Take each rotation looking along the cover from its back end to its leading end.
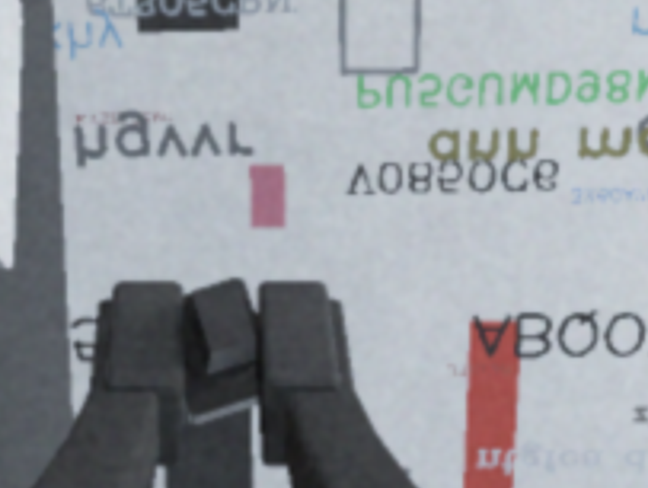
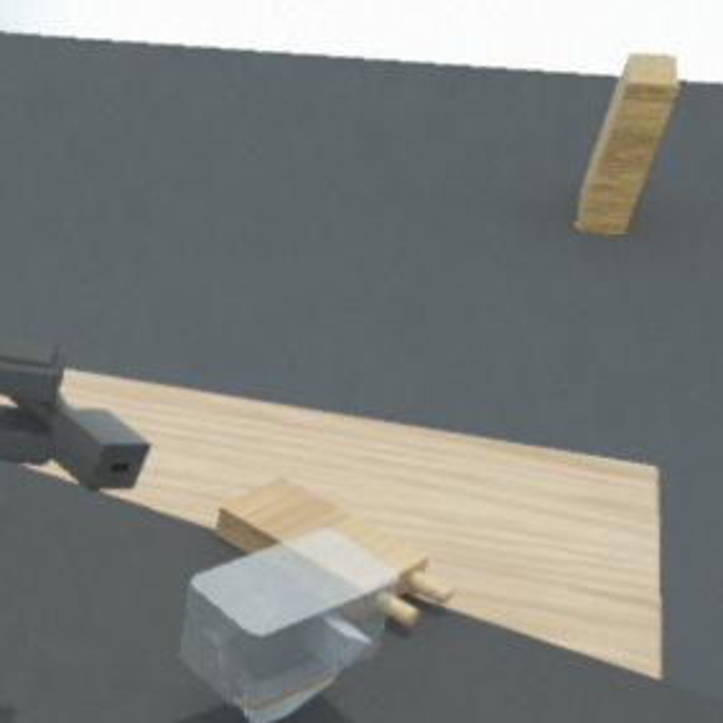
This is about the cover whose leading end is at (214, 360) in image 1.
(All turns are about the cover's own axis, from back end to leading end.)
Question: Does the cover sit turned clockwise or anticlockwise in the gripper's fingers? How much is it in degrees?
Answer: Anticlockwise, 18 degrees

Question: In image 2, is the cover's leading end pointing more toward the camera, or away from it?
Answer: Toward

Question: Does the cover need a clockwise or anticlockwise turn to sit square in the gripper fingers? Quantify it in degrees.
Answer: Clockwise, 18 degrees
